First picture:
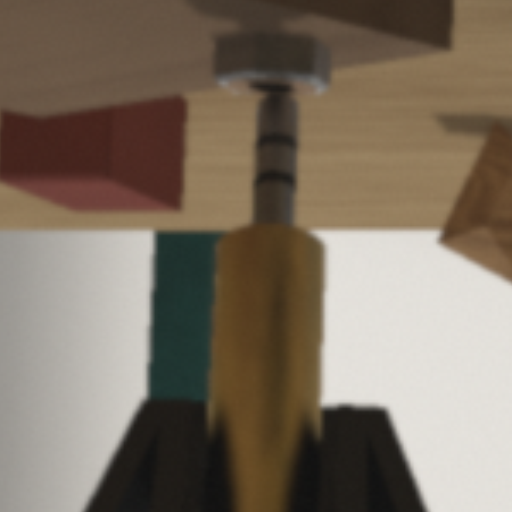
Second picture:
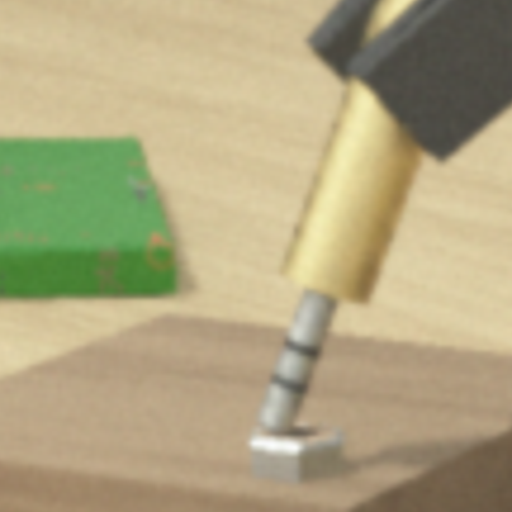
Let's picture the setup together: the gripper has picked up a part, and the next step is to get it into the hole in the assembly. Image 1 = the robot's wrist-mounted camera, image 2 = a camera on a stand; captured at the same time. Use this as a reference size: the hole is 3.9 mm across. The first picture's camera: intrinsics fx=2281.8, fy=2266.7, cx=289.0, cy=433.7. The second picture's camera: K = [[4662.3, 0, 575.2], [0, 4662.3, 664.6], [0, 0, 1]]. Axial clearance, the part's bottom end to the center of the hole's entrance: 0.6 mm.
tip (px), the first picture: [278, 100]
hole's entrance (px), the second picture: [297, 433]
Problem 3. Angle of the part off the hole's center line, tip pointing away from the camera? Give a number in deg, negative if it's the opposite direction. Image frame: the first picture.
+21
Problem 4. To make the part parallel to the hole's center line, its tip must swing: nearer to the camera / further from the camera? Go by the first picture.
nearer
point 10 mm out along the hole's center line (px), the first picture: [266, 208]
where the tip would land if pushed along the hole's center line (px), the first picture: [278, 93]
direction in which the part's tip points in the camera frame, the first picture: [0.03, -0.92, 0.39]
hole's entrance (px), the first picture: [271, 87]
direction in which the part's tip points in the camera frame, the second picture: [-0.35, 0.92, 0.17]
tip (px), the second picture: [272, 430]
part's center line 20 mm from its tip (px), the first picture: [269, 315]
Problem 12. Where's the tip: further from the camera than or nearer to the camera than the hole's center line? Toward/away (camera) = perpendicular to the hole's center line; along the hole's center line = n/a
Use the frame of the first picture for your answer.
further
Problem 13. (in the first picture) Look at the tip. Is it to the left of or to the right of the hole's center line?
right
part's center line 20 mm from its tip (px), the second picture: [346, 226]
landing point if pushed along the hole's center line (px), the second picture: [272, 436]
